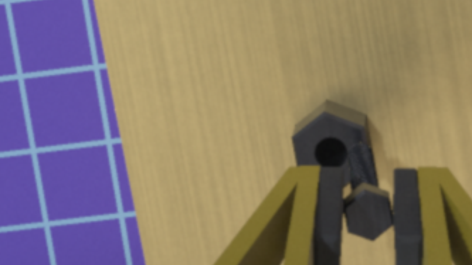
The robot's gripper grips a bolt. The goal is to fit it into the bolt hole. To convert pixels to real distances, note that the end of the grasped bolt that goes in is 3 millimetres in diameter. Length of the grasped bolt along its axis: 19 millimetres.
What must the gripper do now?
Tilt the bolt's back end 5° left, pivoting on its tip. Move the bolt 3.3 mm left and 1.6 mm away from the camera. Then guide it straight in.
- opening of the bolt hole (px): (330,153)
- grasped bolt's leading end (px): (360,154)
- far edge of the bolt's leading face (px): (357,167)
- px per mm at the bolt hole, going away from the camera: 8.5
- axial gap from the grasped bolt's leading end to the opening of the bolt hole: 3.3 mm
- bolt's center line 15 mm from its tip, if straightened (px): (352,201)
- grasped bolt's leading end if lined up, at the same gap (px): (328,162)
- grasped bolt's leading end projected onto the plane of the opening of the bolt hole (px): (362,146)
